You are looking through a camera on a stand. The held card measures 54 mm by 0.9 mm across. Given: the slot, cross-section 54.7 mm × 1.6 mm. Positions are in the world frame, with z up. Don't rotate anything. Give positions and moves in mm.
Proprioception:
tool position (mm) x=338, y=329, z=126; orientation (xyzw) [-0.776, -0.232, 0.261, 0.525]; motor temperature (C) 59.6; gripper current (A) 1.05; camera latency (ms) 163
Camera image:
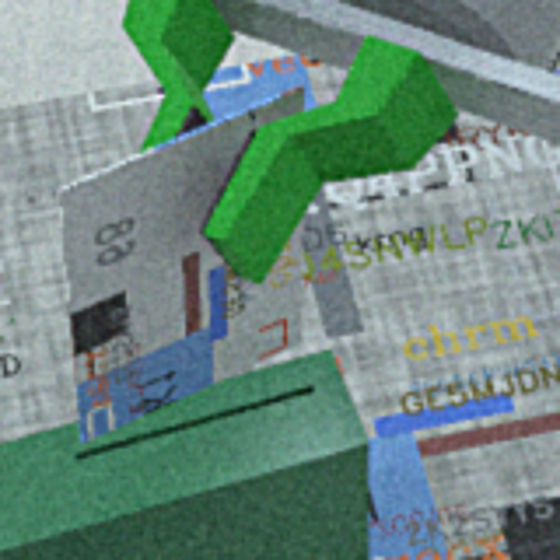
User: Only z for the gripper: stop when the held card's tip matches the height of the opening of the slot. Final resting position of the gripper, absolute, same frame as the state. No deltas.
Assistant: x=338, y=329, z=114
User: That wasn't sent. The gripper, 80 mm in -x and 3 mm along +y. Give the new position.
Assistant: x=258, y=332, z=126
